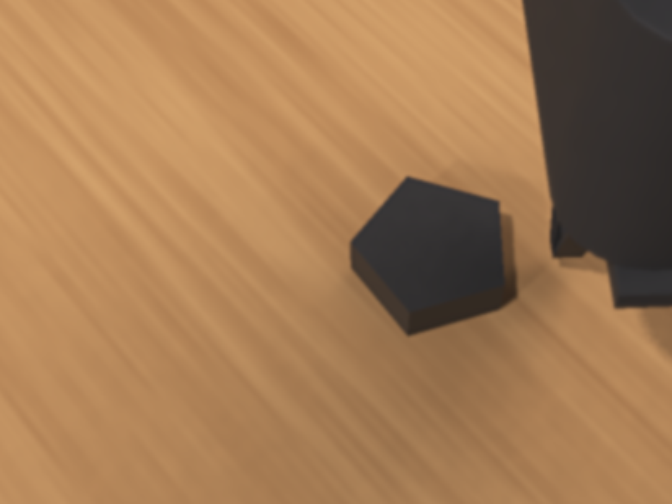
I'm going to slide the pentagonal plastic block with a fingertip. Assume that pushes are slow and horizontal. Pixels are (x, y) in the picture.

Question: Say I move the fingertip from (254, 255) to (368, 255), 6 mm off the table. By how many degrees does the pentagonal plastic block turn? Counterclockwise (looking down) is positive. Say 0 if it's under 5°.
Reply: 0
